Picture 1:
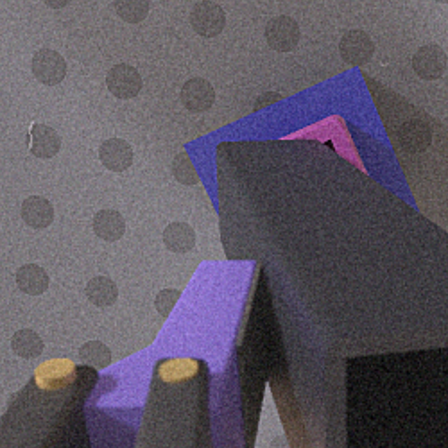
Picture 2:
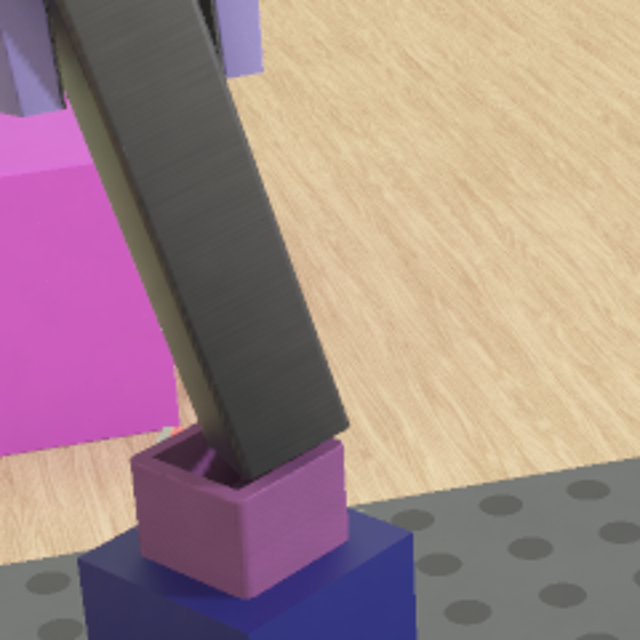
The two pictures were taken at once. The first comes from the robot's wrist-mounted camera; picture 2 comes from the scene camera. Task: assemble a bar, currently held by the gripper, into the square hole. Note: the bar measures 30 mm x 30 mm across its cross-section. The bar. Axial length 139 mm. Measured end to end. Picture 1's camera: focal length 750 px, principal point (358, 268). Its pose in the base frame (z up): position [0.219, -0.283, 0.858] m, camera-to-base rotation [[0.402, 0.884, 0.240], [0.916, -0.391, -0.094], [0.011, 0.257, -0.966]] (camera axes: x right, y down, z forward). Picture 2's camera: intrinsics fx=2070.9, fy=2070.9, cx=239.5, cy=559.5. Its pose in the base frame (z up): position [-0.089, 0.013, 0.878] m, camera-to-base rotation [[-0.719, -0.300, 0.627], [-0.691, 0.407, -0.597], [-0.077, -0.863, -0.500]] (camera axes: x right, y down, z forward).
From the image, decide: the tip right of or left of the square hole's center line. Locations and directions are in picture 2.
Right
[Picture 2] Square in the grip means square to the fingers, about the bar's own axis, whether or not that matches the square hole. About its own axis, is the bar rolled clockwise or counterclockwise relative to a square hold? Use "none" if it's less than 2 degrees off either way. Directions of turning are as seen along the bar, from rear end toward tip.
none
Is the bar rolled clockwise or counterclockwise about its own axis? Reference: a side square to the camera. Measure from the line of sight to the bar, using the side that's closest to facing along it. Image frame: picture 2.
Counterclockwise
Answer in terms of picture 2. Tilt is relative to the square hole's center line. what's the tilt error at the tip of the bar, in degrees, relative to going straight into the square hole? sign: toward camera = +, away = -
-2°
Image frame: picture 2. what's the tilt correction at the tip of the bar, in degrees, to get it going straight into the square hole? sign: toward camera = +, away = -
+2°
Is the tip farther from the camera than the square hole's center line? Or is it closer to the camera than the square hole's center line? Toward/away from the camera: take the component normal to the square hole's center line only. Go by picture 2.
Closer
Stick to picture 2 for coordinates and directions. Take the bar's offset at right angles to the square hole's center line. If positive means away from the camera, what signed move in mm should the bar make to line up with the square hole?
+1.8 mm
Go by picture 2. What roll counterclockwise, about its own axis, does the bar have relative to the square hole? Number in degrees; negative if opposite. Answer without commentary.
-24
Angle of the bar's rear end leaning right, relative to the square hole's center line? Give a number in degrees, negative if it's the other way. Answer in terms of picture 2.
-15
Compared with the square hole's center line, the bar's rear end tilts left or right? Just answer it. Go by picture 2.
Left
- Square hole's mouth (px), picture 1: (304, 208)
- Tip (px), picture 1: (270, 192)
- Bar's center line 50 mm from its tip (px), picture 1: (304, 239)
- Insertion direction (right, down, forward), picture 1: [-0.01, -0.26, 0.97]
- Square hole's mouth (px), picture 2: (236, 450)
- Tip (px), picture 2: (277, 433)
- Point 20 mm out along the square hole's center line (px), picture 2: (230, 378)
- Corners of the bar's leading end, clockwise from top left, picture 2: (204, 440), (305, 388), (353, 426), (247, 482)
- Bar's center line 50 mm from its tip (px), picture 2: (211, 260)
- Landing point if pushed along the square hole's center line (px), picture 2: (278, 450)
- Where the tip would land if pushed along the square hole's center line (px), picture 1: (272, 189)
